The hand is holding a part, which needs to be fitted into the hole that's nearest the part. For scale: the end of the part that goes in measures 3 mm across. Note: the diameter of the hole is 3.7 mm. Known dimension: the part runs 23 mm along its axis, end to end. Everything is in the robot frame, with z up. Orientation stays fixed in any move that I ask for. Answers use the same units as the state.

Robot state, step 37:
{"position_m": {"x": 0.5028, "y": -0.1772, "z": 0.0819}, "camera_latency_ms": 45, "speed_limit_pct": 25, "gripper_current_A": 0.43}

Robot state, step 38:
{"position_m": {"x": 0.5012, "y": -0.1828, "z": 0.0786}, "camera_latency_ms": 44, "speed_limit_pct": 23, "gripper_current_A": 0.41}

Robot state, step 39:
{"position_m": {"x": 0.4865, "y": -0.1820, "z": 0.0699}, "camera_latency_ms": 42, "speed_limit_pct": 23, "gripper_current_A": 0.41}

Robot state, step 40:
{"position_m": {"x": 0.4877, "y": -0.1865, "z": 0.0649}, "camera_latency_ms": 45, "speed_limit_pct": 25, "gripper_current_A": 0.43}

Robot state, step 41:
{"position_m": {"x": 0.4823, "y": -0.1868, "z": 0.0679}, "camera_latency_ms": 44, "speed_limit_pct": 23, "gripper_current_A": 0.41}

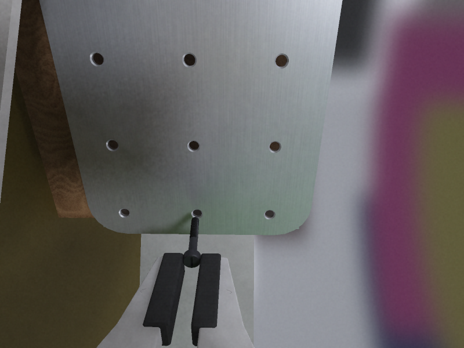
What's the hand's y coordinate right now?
-0.1868
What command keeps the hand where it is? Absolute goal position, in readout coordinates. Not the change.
{"x": 0.4823, "y": -0.1868, "z": 0.0679}
